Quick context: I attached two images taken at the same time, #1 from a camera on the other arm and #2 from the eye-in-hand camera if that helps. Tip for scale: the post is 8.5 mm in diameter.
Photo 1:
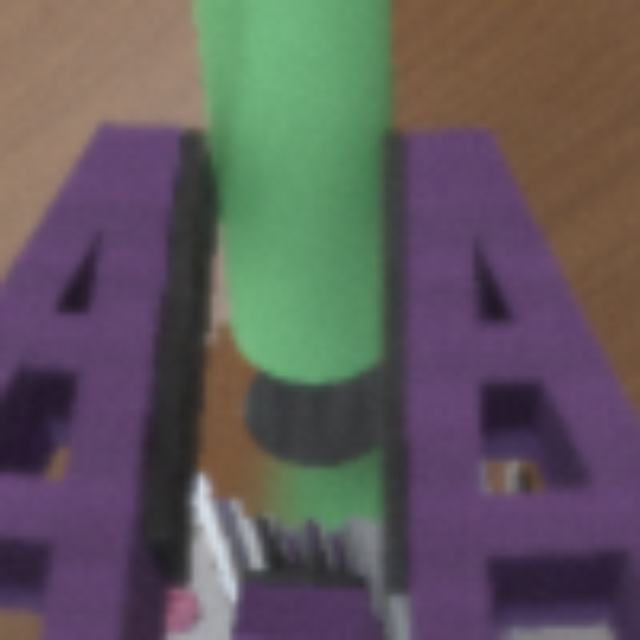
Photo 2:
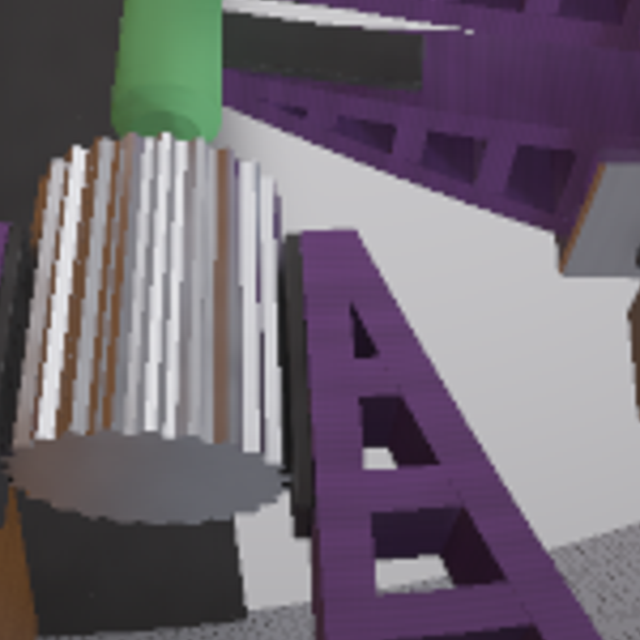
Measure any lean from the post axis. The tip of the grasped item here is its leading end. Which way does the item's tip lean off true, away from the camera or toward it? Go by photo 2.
Toward

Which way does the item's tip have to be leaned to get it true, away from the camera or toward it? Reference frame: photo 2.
Away
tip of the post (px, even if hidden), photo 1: (315, 336)
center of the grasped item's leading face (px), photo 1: (321, 405)
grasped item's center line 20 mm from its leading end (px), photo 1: (357, 565)
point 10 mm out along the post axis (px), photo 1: (323, 432)
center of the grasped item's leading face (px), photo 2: (159, 204)
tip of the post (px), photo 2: (164, 134)
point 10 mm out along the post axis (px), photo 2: (158, 235)
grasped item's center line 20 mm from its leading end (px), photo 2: (146, 453)
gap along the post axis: 7.1 mm
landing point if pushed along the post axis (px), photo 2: (164, 134)
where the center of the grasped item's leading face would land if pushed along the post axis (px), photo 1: (316, 335)
